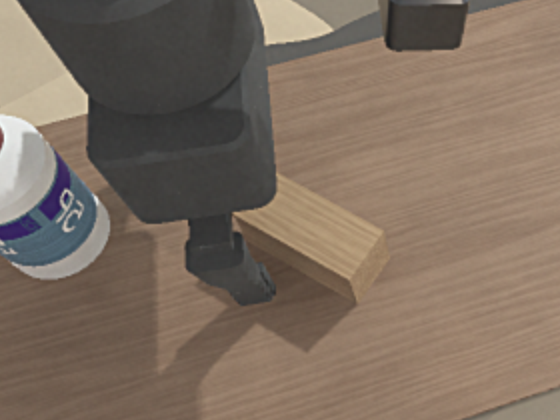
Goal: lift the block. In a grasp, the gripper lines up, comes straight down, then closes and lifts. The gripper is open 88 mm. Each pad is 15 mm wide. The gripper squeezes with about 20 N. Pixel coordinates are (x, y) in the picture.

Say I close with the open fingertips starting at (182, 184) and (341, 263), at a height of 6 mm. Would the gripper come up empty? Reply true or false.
true
